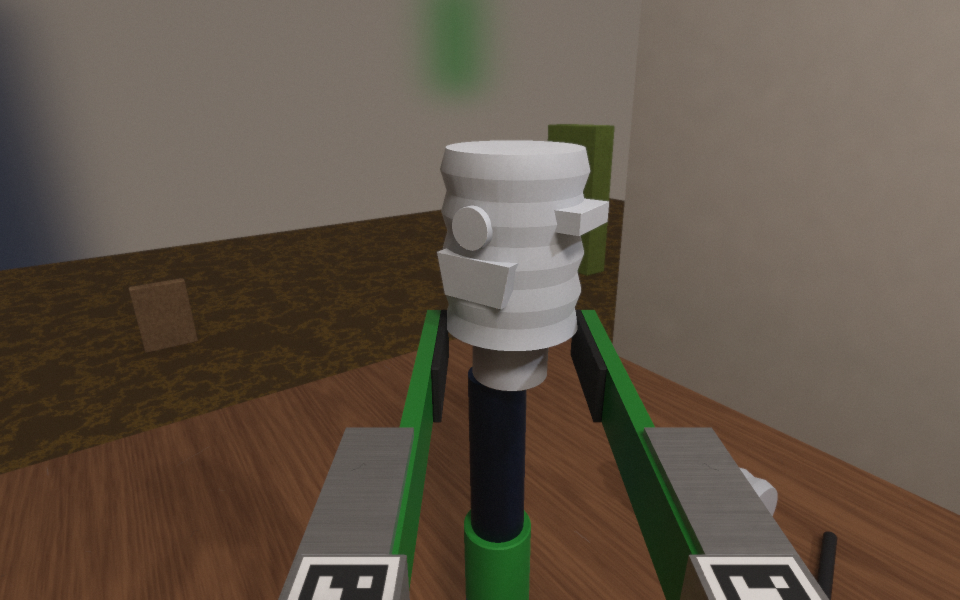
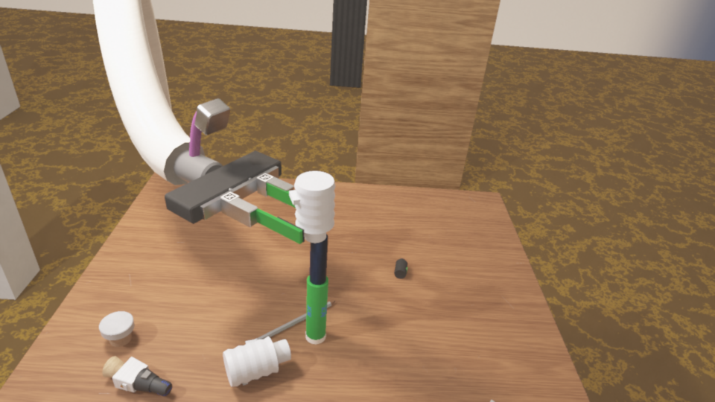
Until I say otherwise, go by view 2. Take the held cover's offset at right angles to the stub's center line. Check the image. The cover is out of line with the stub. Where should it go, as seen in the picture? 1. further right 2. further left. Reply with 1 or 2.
1
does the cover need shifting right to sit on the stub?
yes
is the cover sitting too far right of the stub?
no
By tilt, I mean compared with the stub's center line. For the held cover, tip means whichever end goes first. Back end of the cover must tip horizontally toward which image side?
Right
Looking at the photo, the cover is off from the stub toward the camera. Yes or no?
Yes
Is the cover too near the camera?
Yes
